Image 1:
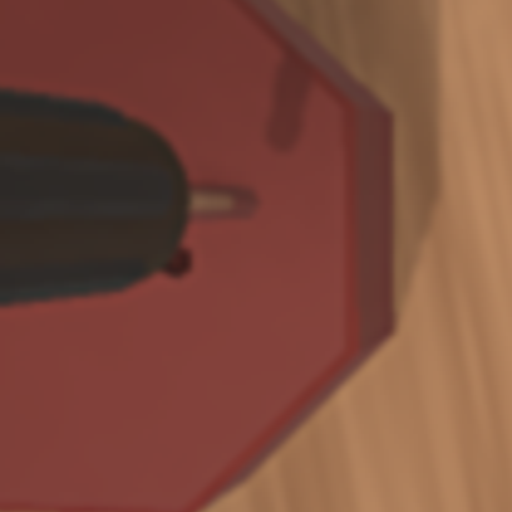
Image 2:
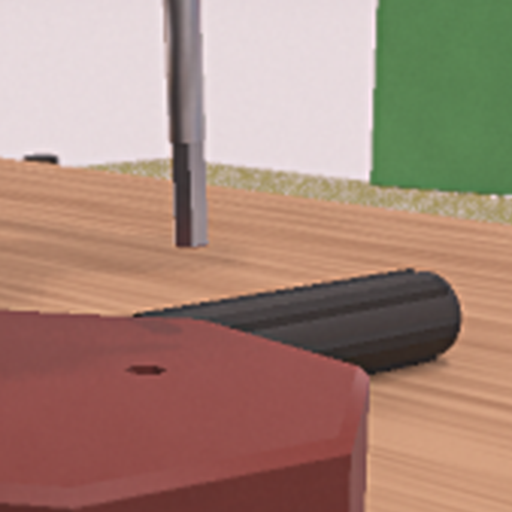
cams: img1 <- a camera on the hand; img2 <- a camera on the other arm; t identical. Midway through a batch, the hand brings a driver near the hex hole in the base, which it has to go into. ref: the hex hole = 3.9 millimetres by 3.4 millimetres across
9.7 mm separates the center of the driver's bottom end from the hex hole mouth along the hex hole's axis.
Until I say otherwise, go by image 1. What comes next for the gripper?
Tilt the driver's tail end 3.3 deg right, pivoting on its tip. Roll it 22.0 deg clockwise, as seen from its tail end. Shift the driver 9 mm left and 6 mm down in the image. Then slide it straight in.
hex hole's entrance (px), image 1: (175,261)
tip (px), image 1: (243,202)
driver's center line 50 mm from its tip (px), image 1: (60,201)
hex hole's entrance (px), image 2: (145,370)
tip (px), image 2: (191,245)
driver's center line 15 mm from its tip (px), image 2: (185,86)
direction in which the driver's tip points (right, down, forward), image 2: [0.05, 0.98, 0.21]
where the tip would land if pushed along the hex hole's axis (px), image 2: (189,345)
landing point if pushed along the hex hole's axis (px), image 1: (263,201)
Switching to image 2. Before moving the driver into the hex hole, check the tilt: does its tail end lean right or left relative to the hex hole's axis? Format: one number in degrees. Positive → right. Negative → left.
-3.2
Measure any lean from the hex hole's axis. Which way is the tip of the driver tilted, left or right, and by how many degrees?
Right, 3.2 degrees
